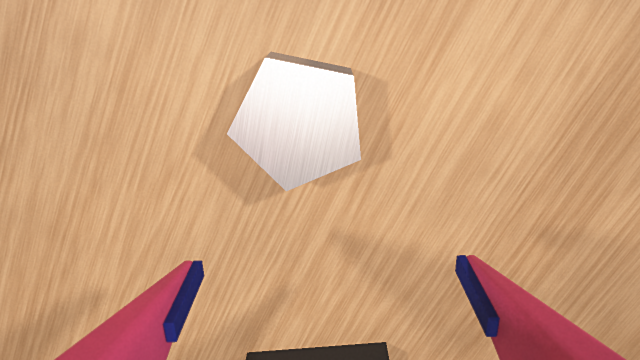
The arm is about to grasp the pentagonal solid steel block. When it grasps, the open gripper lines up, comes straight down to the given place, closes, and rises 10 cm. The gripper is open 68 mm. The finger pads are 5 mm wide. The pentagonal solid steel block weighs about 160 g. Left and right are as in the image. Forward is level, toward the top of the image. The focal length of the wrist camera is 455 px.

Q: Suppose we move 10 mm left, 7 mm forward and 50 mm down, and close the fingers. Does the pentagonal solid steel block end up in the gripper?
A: No.
